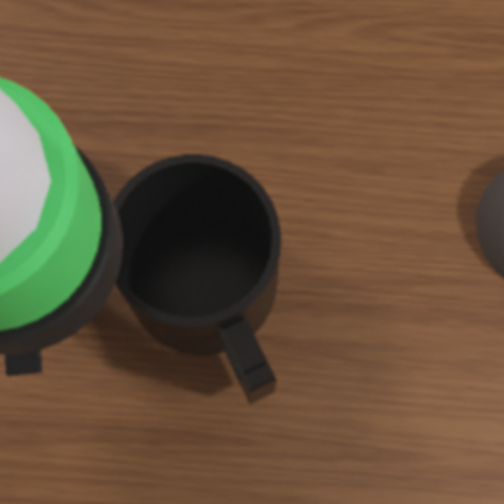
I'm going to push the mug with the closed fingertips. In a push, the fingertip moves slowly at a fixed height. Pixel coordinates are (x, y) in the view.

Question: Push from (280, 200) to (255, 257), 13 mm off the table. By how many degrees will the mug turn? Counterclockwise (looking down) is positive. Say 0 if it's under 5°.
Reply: -17
